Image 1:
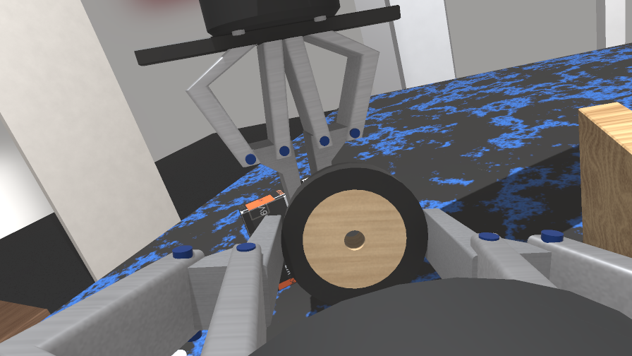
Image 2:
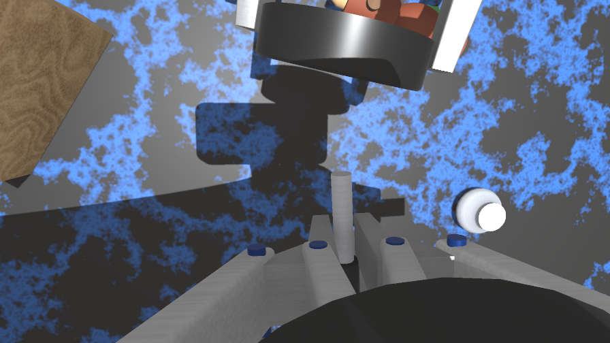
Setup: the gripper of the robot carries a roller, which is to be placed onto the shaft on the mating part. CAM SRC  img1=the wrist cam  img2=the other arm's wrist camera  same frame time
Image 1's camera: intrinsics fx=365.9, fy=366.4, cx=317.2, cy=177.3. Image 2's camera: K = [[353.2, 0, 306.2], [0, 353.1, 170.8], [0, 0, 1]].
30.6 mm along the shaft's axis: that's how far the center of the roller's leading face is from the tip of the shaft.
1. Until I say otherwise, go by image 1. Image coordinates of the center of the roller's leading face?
[350, 227]
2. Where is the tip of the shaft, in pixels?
[325, 211]
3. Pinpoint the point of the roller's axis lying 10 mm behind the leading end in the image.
[353, 237]
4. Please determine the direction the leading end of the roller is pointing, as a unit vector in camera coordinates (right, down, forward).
[-0.01, -0.19, 0.98]
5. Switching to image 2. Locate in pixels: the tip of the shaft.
[341, 173]
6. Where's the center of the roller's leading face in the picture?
[337, 72]
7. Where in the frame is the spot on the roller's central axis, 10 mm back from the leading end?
[345, 36]
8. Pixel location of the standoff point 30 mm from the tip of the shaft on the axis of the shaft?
[337, 74]
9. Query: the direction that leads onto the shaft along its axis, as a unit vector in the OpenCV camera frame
[0.06, 0.97, 0.25]
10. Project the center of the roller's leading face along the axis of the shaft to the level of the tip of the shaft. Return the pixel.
[341, 175]
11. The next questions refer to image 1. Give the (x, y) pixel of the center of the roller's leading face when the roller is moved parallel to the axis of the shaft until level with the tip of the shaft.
[324, 206]
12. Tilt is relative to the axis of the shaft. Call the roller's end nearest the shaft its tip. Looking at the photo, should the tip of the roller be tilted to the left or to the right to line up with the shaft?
To the left.
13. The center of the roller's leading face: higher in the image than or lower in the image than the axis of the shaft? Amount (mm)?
2.5 mm higher
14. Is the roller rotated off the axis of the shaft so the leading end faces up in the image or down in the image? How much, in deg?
0°
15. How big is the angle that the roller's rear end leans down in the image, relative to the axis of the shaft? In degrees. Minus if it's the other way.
0
